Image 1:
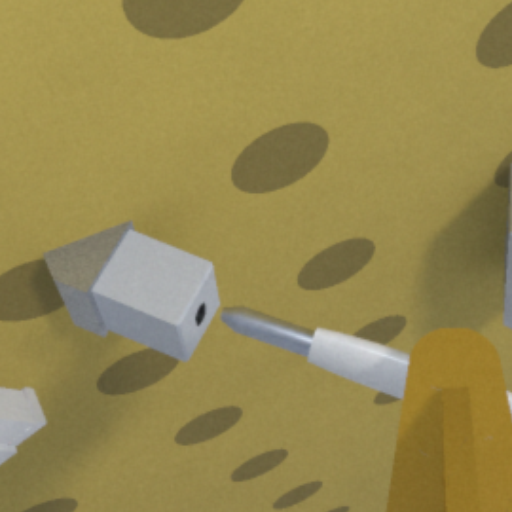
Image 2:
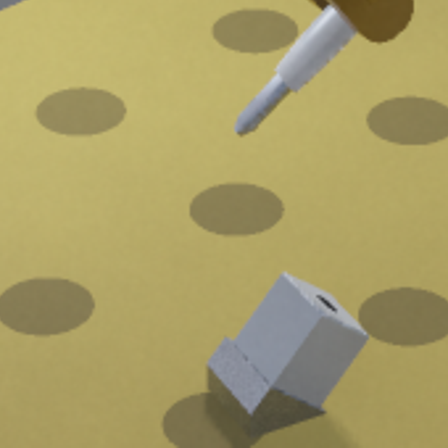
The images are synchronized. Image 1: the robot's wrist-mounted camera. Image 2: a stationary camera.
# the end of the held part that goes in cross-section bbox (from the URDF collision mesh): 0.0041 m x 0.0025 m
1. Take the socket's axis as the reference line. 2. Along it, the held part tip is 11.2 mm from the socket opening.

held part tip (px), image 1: (222, 313)
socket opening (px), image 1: (200, 314)
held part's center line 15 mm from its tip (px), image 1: (342, 354)
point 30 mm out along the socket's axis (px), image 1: (388, 391)
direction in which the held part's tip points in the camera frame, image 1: [-0.95, -0.33, -0.02]
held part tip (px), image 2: (237, 132)
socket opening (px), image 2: (327, 303)
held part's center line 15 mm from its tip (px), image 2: (301, 63)
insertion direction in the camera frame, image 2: [-0.58, 0.82, 0.06]
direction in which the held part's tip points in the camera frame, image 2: [-0.68, 0.73, 0.07]
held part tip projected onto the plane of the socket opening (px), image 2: (196, 189)
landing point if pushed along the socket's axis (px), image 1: (138, 278)

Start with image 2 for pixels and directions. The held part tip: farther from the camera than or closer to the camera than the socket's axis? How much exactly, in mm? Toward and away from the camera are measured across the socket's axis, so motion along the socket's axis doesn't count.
14.0 mm farther

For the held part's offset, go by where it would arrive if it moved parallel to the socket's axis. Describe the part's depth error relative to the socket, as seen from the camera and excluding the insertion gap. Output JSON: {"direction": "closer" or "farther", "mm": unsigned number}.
{"direction": "farther", "mm": 14.0}

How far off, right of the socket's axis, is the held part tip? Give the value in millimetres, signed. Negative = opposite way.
-26.9

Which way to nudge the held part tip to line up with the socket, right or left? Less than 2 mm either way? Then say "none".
right

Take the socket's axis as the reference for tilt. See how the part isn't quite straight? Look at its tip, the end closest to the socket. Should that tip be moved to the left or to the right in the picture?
Right

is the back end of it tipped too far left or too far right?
right

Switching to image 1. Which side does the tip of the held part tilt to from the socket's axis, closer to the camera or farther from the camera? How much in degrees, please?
6.9° closer
